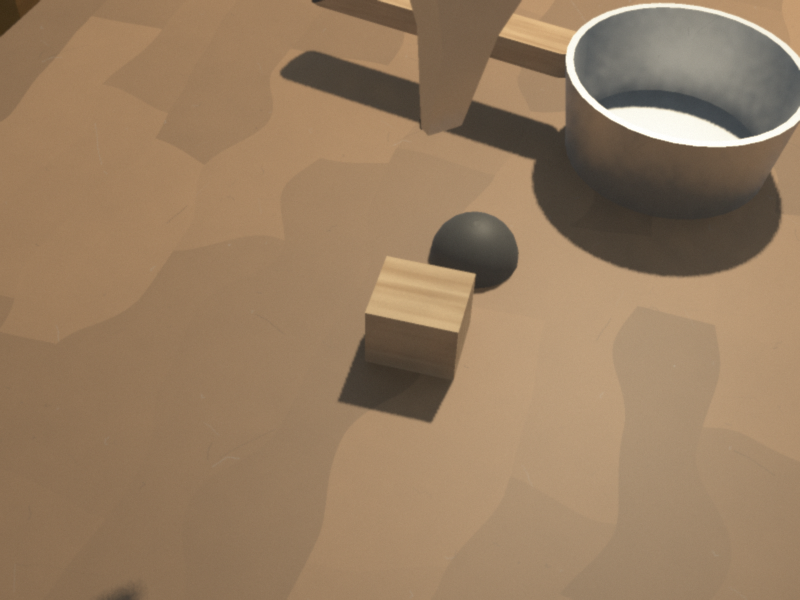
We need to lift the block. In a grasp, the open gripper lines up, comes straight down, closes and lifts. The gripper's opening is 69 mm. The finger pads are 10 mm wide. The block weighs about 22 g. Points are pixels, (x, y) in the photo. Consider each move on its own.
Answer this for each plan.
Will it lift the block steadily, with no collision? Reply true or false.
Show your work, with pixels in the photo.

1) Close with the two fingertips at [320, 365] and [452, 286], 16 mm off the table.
Way in: clear.
The fingers overlap it by 14 mm from their tips.
Width at the pads: 40 mm
Once gripped, the pads press on it about 10° from head-on.
Weight: about 22 g
Center of mass: [419, 317], 6 mm horizontally from the middle of where it's gripped
The pads can hold that.
Answer: true

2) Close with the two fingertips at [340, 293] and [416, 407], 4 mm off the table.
Way in: clear.
The fingers overlap it by 27 mm from their tips.
They meet a corner or a slope.
That's too steep for friction to hold.
Answer: false

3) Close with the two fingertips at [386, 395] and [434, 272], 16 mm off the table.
Way in: clear.
The fingers overlap it by 14 mm from their tips.
Width at the pads: 32 mm
Once gripped, the pads press on it head-on.
Weight: about 22 g
Center of mass: [419, 317], 1 mm horizontally from the middle of where it's gripped
The pads can hold that.
Answer: true

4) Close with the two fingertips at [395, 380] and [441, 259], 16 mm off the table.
Way in: clear.
The fingers overlap it by 14 mm from their tips.
Width at the pads: 32 mm
Once gripped, the pads press on it head-on.
Weight: about 22 g
Center of mass: [419, 317], 1 mm horizontally from the middle of where it's gripped
The pads can hold that.
Answer: true

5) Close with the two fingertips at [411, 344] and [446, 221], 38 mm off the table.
Way in: clear.
Between the pads: nothing. They close 8 mm short of it.
Answer: false

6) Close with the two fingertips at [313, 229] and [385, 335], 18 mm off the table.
Way in: a finger hits the block at [384, 317].
Answer: false

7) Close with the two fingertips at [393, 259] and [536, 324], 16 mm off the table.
Way in: clear.
The fingers overlap it by 15 mm from their tips.
They meet a corner or a slope.
That's too steep for friction to hold.
Answer: false

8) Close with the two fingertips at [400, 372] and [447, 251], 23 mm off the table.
Way in: clear.
The fingers overlap it by 7 mm from their tips.
Width at the pads: 32 mm
Once gripped, the pads press on it head-on.
Weight: about 22 g
Center of mass: [419, 317], 3 mm horizontally from the middle of where it's gripped
The pads can hold that.
Answer: true
